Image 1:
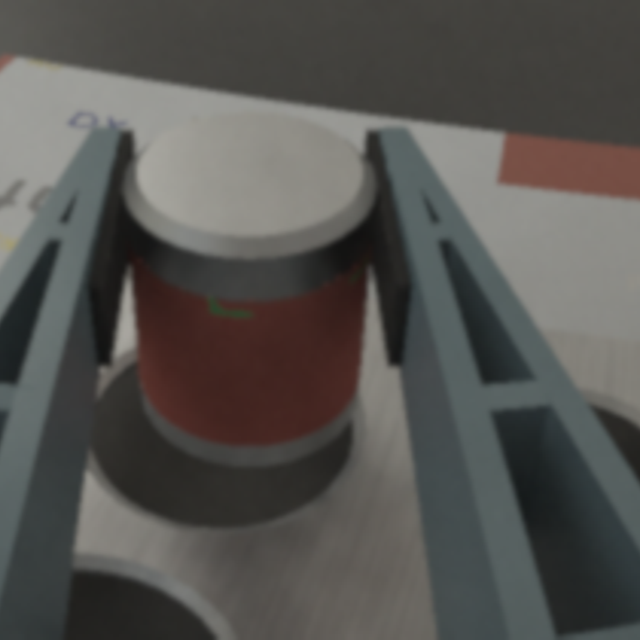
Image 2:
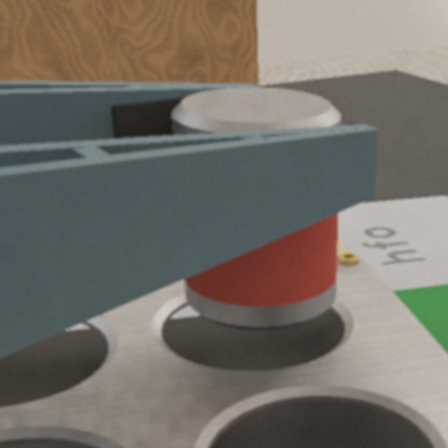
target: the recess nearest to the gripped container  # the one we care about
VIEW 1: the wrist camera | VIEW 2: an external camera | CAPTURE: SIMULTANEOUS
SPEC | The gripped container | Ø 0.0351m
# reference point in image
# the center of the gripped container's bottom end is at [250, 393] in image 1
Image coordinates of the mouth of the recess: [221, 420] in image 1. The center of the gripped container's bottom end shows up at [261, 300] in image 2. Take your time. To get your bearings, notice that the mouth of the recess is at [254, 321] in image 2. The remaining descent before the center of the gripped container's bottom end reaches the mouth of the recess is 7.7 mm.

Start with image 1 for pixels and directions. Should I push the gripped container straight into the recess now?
Not yet. Shift the gripped container 4.8 mm left. Then guide it straight in.
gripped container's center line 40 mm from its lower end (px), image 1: [249, 199]
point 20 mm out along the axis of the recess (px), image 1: [219, 337]
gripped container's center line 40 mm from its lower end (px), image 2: [257, 129]
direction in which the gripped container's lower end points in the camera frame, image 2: [-0.04, 0.86, 0.50]
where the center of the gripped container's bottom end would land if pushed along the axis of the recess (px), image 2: [262, 329]
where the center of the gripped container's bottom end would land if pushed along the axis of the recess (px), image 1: [250, 423]
